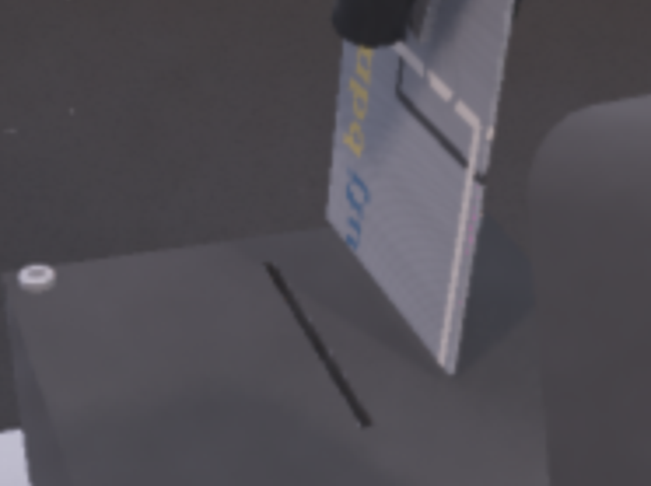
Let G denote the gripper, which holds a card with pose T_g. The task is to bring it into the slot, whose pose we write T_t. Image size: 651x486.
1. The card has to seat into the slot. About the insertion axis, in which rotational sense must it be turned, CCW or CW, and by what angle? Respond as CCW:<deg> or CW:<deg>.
CW:3.3
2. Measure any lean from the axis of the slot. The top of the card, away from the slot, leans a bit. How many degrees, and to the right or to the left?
4.4° to the right
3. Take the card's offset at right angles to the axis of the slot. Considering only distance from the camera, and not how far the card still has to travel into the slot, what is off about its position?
It is too far from the camera
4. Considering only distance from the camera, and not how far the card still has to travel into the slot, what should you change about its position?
Move it closer to the camera
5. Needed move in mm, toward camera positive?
11 mm
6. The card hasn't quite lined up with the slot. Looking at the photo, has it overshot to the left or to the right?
It has overshot to the right.
